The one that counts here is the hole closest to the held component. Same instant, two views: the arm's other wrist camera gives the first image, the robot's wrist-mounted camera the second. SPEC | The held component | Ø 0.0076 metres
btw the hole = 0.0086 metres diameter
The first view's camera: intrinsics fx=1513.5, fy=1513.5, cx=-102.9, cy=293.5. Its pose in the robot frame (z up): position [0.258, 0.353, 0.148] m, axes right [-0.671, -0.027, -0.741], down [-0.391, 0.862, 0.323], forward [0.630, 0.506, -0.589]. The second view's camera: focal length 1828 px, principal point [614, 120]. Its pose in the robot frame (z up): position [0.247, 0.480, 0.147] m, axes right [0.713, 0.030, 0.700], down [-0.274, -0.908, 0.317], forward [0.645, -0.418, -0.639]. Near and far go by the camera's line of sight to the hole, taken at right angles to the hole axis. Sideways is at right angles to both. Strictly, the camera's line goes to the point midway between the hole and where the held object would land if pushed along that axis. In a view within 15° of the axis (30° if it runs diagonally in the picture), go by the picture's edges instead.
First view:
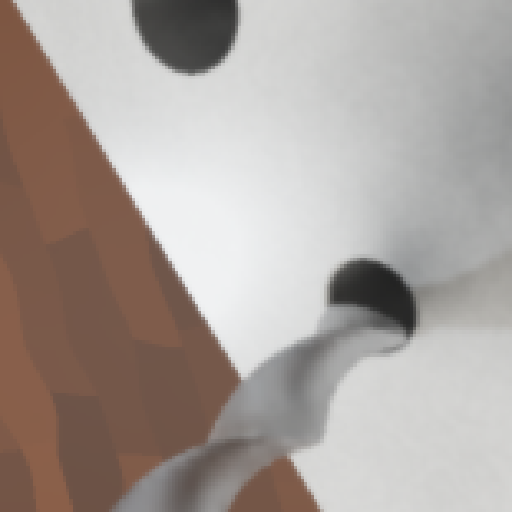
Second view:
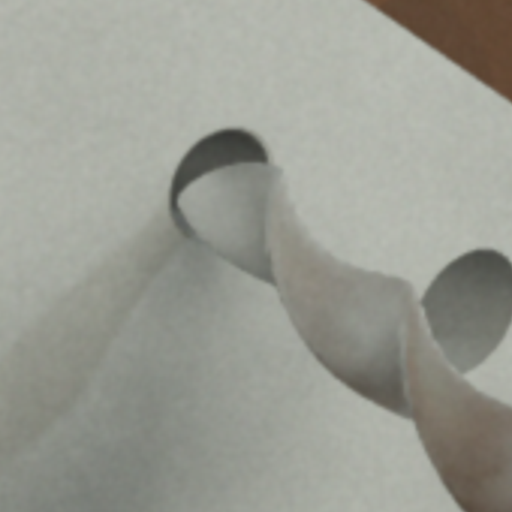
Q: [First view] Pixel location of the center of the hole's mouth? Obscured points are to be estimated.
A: [369, 306]
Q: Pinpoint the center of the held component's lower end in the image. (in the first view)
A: [364, 325]
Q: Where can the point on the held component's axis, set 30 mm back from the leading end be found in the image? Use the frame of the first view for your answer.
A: [199, 496]
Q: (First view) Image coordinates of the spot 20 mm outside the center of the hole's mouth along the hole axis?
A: [226, 390]
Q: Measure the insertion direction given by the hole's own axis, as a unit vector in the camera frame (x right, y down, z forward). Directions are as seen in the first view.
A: [0.74, -0.32, 0.59]
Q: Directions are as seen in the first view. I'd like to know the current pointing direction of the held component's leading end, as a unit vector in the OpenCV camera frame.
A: [0.60, -0.39, 0.69]
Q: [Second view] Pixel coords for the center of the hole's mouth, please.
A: [222, 185]
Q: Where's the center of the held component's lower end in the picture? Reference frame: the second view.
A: [226, 187]
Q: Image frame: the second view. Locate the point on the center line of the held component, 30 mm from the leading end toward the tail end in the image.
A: [426, 380]
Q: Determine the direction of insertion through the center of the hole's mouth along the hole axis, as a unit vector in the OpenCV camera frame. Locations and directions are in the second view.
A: [-0.70, -0.32, 0.64]
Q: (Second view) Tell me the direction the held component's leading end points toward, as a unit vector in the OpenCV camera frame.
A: [-0.56, -0.36, 0.75]
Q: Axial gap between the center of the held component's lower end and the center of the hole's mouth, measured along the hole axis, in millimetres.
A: 1.8 mm
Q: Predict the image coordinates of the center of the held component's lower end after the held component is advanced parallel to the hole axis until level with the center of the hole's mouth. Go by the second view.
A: [212, 179]
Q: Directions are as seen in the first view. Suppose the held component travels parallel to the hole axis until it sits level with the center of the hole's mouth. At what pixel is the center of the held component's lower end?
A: [376, 318]
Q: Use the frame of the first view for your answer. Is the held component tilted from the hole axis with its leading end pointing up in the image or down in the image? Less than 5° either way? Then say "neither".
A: Up
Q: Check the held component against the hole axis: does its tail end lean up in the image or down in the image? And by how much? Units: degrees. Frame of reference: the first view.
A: Down, 8°
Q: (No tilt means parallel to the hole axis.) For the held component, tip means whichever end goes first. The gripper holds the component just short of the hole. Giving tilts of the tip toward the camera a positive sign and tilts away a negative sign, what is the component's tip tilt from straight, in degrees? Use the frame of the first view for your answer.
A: -7°
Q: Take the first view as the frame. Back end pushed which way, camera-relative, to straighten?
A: Away from the camera.
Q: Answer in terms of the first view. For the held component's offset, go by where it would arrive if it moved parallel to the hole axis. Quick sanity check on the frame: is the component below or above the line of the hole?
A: Below
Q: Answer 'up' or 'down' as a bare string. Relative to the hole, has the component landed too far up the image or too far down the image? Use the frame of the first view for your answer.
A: down
